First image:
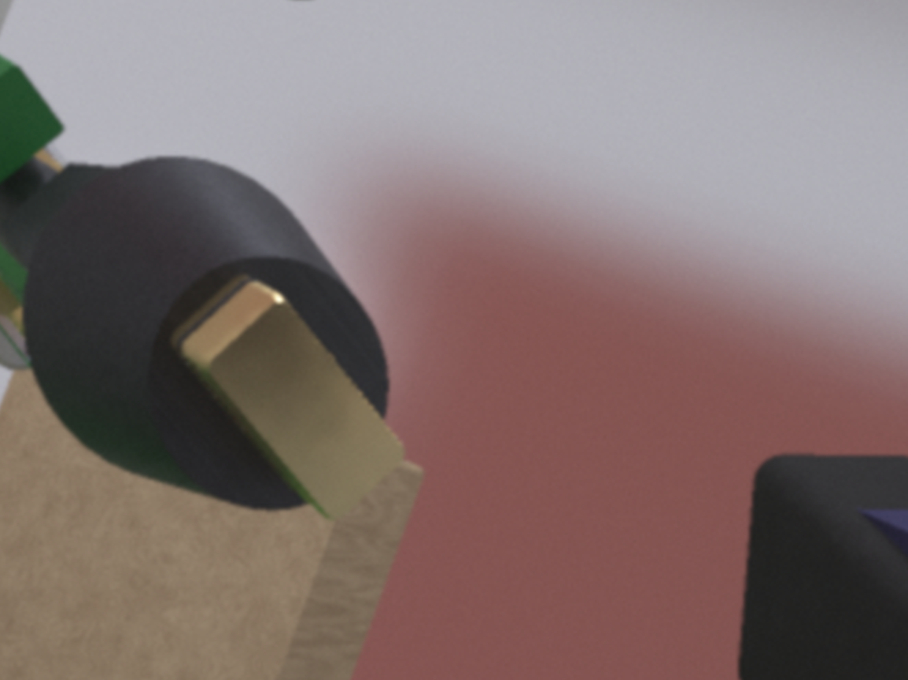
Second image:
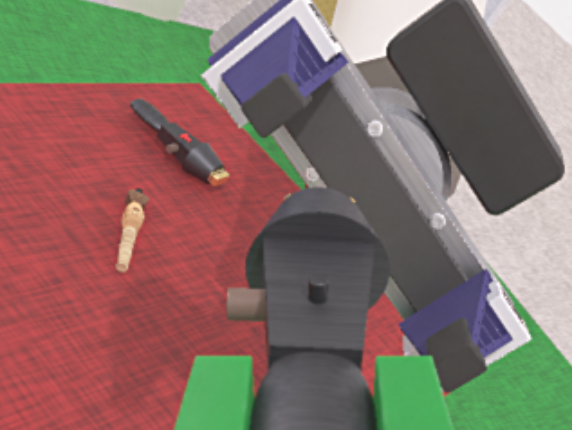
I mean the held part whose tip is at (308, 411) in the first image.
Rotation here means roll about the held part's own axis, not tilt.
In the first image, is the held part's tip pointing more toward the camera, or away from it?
Toward
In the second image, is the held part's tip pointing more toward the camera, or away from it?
Away
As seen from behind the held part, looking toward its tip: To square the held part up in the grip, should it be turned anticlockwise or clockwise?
Anticlockwise
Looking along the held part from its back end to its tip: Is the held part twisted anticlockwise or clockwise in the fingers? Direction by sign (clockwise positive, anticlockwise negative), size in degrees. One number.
3
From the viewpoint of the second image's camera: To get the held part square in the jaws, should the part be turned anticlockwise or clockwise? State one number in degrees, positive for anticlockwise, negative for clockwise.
3
